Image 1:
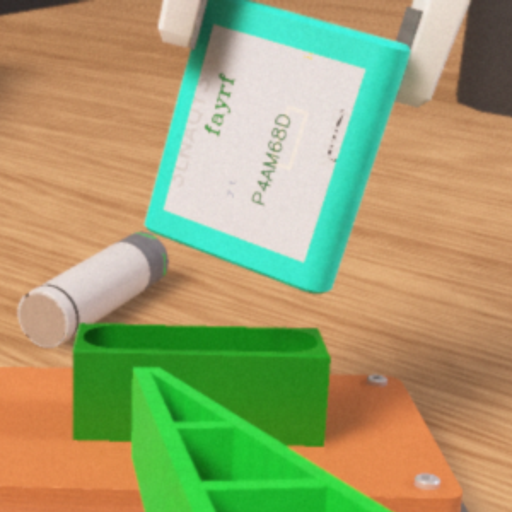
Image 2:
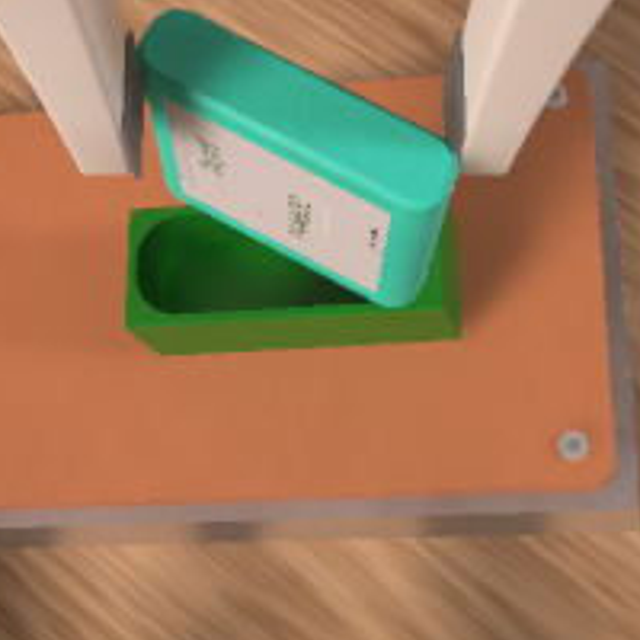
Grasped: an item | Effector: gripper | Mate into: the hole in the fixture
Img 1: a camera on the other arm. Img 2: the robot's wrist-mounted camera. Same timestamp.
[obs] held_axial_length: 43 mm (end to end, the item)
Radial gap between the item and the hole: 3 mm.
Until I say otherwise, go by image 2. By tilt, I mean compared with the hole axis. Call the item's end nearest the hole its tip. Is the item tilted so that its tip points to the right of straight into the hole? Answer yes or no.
no
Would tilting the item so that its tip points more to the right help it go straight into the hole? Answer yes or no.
yes
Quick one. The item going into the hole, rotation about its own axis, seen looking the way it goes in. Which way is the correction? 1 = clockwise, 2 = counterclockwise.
2
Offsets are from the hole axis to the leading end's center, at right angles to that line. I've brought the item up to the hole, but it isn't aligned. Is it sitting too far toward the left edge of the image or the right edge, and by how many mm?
The right edge, 5.7 mm
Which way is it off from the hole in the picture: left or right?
Right
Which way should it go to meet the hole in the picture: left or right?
Left
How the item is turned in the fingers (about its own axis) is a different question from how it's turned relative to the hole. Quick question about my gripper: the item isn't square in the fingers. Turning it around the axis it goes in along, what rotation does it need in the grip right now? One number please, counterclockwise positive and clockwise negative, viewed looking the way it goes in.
28°
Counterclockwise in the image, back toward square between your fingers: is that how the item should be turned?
Yes
